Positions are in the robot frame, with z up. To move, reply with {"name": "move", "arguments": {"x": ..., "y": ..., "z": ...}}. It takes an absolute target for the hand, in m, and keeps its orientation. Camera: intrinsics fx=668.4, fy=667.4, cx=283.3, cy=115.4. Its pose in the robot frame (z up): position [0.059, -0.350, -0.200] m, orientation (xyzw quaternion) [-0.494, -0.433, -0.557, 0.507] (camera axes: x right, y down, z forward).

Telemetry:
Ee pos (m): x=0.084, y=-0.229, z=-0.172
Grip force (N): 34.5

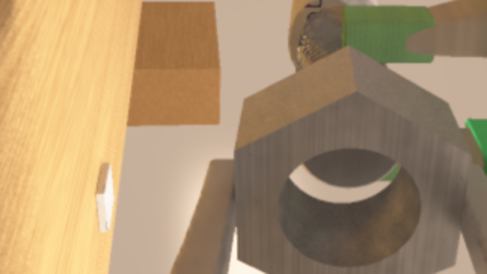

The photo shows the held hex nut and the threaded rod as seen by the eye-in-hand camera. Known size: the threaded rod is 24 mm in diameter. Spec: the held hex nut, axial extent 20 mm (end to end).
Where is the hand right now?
x=0.084, y=-0.229, z=-0.172

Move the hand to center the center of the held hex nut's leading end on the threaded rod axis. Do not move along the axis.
{"name": "move", "arguments": {"x": 0.084, "y": -0.229, "z": -0.170}}
